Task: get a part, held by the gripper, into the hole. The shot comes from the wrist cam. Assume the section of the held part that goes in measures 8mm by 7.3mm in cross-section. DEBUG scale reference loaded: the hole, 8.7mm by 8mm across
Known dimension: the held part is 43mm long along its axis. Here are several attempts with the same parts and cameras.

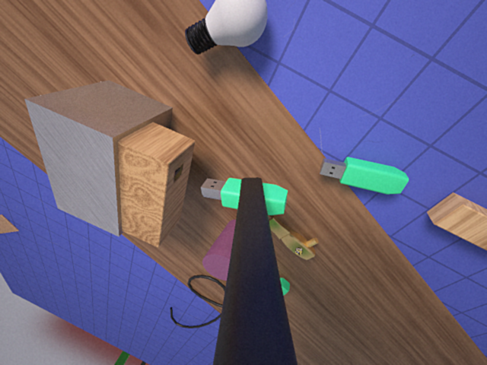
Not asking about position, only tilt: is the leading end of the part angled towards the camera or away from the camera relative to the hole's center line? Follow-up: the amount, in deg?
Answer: away, 14 deg
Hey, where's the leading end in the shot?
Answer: (204, 188)

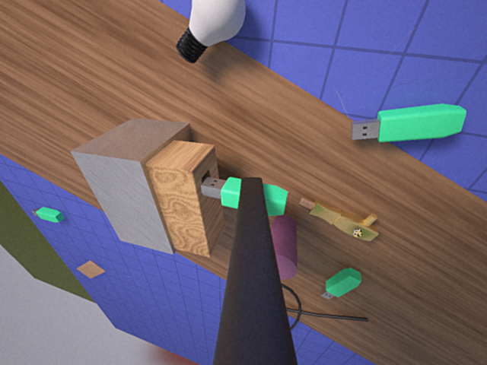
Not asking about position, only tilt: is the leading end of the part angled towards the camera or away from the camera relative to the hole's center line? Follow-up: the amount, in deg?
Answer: towards, 2 deg
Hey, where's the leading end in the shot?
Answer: (204, 186)

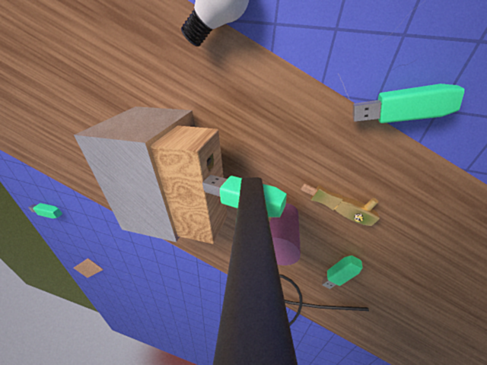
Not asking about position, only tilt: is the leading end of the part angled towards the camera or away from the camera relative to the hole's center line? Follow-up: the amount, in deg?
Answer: away, 7 deg
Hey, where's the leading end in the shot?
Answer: (206, 183)

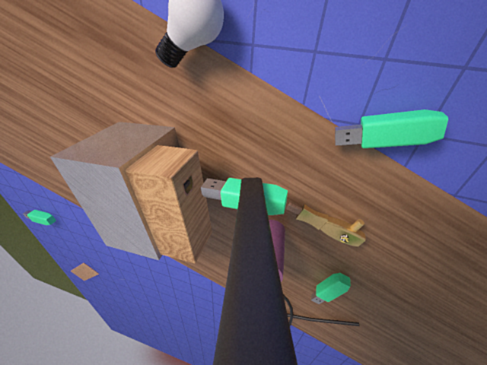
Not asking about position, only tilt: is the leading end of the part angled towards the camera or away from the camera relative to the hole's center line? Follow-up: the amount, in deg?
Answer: 0 deg
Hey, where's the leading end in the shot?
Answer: (204, 188)
